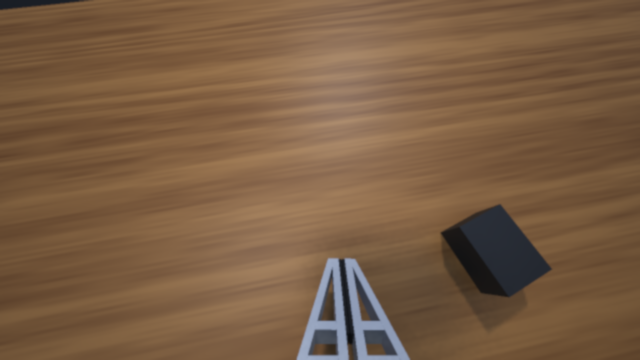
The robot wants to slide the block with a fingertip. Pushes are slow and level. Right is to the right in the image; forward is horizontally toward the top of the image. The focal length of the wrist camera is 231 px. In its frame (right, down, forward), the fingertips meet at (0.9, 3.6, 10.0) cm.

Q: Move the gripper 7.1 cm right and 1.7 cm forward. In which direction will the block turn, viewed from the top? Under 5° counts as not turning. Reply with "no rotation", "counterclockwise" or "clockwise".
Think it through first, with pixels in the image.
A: The push goes from (341, 264) to (493, 225).
In the image, it goes mostly right.
The center of mass is at (490, 249). Projected to the push's height, it's at (497, 248).
The push's line passes above the center of mass.
Pushing right, above the center of mass, turns it clockwise.
Answer: clockwise

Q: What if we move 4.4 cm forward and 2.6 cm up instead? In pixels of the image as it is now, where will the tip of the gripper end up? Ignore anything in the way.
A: (343, 144)
